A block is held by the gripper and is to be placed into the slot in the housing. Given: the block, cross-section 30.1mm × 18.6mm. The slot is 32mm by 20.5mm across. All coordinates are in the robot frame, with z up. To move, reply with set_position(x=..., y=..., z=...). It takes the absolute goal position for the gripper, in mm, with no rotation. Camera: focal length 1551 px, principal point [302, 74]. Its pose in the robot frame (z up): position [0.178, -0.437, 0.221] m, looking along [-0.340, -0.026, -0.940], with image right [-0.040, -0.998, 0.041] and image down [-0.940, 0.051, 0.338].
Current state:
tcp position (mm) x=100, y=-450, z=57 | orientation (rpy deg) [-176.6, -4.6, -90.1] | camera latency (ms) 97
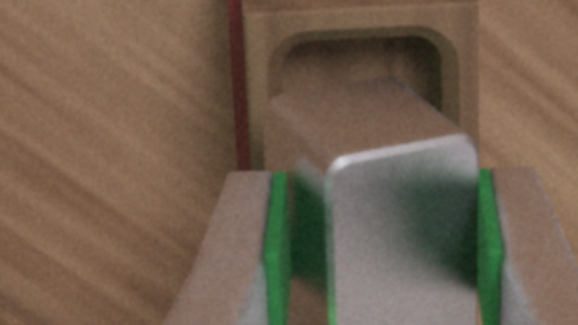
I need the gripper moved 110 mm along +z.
set_position(x=100, y=-450, z=167)
